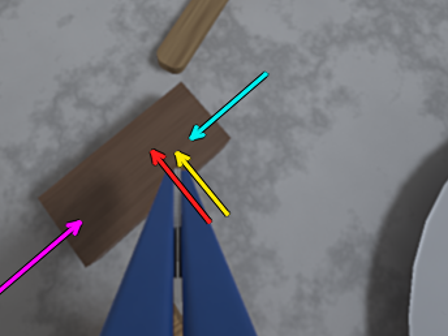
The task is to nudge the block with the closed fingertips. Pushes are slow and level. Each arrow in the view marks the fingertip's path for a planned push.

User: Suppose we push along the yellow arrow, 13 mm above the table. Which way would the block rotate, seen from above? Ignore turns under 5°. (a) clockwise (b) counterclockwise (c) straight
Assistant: b
